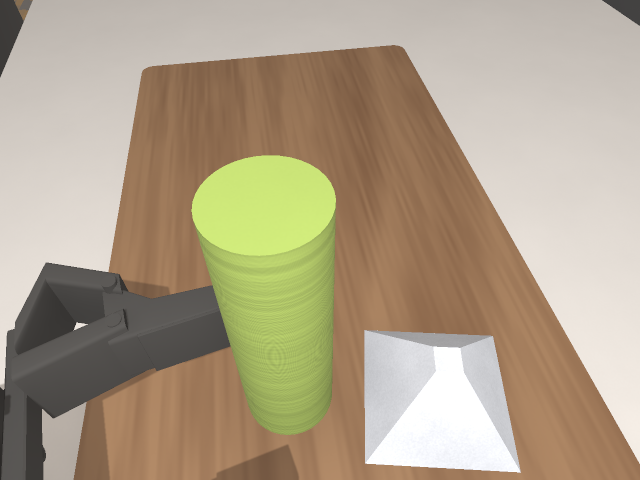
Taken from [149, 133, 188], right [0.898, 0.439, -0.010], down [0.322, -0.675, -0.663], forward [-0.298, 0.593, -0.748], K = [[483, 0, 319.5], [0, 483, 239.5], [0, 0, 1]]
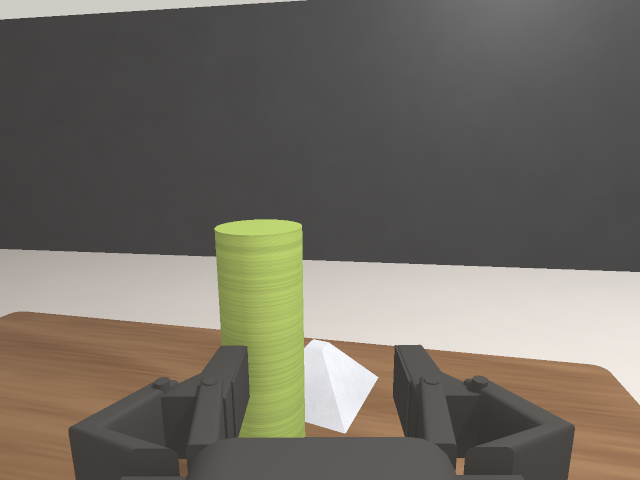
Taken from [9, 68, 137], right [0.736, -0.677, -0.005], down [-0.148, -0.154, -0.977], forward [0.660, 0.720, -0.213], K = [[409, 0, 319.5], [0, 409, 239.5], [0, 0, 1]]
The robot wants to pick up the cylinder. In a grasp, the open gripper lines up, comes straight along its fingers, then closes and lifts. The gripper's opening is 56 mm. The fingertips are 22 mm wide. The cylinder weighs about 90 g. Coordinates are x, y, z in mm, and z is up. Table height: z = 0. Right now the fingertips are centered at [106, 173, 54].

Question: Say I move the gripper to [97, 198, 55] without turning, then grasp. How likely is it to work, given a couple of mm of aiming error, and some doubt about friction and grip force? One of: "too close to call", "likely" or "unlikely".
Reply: too close to call

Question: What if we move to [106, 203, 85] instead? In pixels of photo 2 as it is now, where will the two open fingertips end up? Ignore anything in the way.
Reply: [206, 276] and [339, 275]

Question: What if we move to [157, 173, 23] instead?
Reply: [340, 391] and [456, 391]

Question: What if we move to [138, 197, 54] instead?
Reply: [277, 328] and [393, 327]

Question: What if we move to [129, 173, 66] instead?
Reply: [294, 325] and [428, 324]

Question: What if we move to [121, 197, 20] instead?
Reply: [251, 406] and [370, 405]

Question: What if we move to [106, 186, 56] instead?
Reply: [231, 354] and [368, 353]

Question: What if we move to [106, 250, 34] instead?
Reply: [170, 350] and [276, 349]

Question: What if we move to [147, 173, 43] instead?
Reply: [326, 359] and [448, 359]
